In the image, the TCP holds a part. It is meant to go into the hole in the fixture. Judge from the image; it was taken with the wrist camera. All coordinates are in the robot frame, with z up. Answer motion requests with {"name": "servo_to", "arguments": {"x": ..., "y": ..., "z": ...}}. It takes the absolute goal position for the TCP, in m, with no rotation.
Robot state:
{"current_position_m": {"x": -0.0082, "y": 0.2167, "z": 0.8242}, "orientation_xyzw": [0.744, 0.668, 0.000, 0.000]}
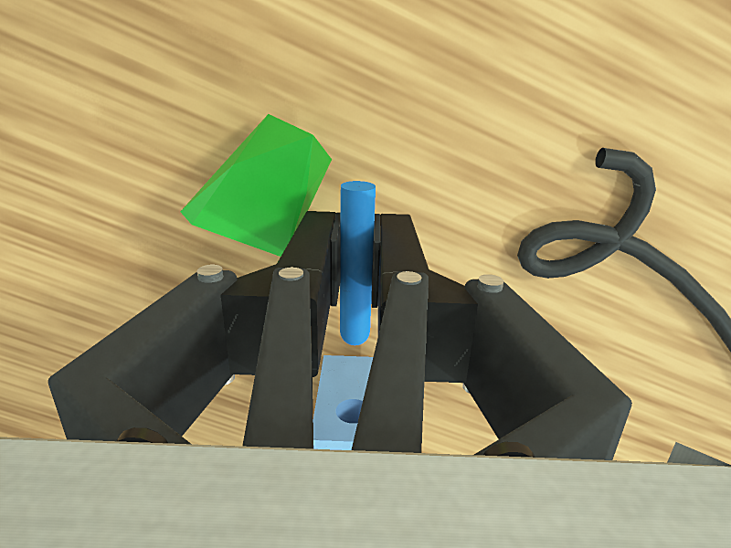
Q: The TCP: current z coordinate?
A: 0.8242
